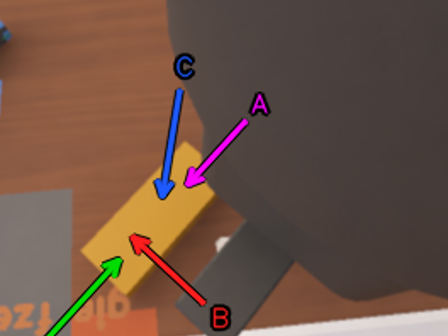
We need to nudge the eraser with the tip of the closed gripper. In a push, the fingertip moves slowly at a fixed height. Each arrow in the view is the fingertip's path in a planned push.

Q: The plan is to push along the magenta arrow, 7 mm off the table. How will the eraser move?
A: It slides along with almost no turn.
